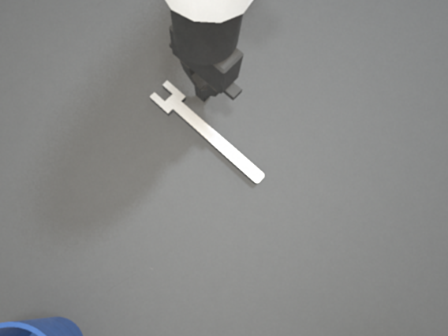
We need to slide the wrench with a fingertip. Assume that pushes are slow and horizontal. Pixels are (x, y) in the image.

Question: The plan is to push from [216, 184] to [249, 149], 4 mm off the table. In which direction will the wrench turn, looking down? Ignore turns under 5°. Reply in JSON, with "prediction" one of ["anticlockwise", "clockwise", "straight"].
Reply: {"prediction": "anticlockwise"}
